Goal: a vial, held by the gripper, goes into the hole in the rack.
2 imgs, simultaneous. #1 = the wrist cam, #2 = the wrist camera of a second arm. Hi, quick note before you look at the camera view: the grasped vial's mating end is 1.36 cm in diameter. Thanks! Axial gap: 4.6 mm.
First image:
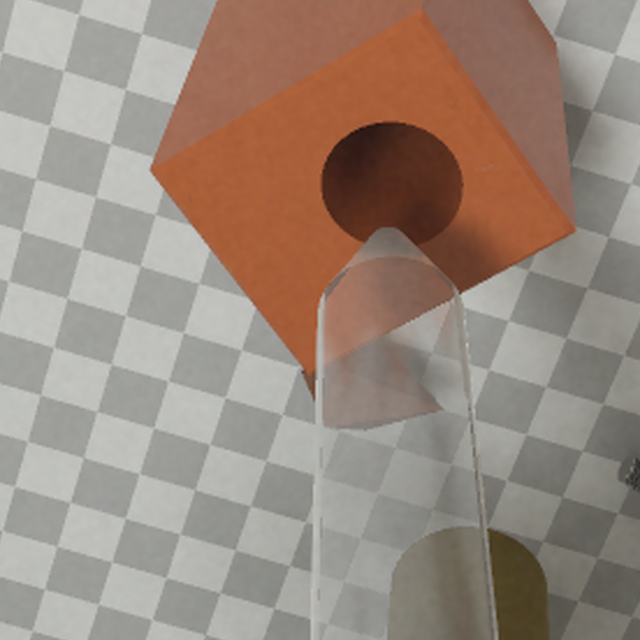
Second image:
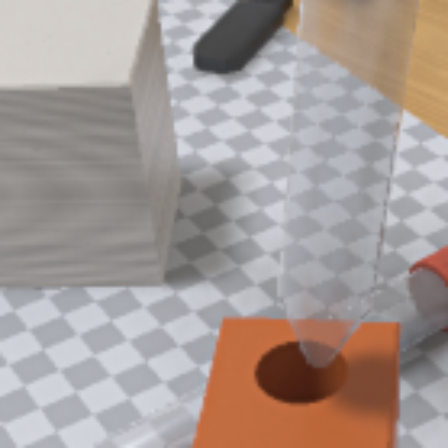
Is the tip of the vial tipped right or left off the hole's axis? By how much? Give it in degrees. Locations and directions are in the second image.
left, 7°

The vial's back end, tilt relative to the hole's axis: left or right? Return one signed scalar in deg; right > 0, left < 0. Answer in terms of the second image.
7

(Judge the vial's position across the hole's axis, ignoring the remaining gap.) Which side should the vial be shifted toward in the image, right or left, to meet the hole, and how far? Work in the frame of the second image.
Left, 3 mm

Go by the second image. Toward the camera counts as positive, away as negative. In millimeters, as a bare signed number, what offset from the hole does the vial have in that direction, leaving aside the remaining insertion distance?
3

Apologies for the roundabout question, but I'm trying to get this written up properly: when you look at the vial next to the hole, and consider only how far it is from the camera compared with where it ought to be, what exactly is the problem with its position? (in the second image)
It's too close to the camera

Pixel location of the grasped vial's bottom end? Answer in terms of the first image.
[387, 241]

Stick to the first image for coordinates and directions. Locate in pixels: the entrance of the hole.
[391, 186]

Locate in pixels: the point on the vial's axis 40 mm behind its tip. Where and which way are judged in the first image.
[399, 536]

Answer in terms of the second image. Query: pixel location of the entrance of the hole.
[301, 371]

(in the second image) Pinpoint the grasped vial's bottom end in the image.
[318, 359]

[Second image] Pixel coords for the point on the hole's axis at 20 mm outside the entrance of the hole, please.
[295, 267]

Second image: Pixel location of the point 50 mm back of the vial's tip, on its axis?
[354, 49]

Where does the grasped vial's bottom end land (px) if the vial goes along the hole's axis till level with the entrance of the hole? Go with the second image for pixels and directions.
[319, 382]

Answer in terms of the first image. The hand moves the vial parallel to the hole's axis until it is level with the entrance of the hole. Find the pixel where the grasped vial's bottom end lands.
[390, 218]
